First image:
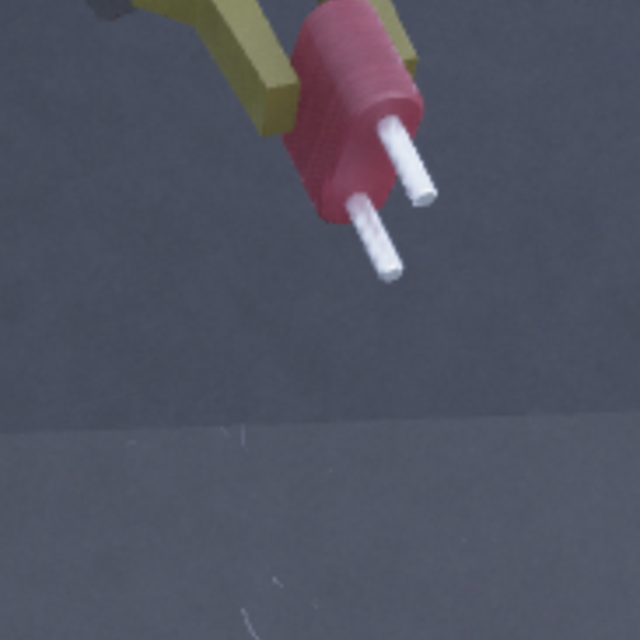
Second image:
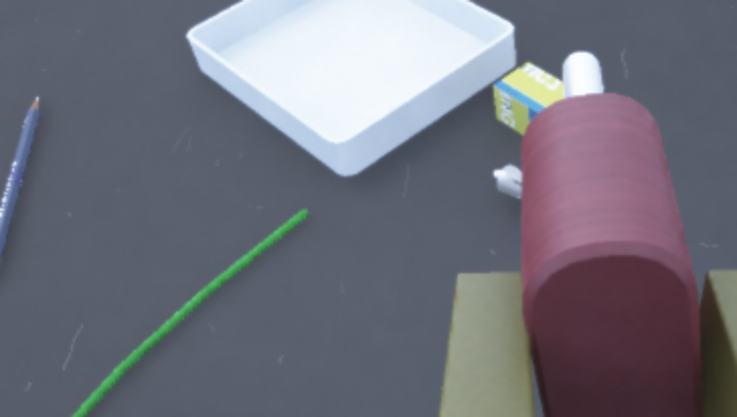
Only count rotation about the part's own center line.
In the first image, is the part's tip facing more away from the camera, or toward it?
Toward
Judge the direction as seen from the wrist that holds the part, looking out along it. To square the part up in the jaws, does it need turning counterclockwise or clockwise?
Clockwise
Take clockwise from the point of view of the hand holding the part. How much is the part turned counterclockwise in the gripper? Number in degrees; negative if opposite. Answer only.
+10
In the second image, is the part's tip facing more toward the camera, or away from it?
Away
